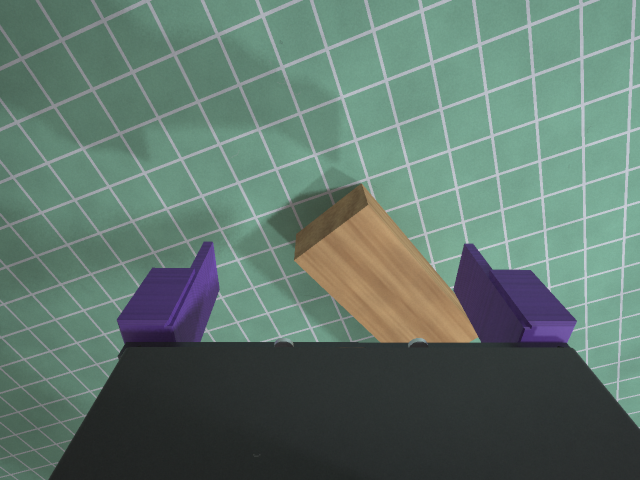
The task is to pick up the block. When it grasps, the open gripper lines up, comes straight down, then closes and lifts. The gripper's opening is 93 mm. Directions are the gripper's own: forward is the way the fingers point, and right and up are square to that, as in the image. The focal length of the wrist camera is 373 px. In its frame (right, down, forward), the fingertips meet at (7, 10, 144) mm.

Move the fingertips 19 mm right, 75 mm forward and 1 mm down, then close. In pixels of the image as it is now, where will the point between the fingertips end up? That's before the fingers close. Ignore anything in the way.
(363, 195)

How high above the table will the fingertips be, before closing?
6 mm

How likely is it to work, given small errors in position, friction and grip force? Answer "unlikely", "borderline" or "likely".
unlikely

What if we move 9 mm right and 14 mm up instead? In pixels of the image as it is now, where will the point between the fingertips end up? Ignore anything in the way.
(365, 233)

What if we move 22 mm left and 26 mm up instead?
(278, 203)
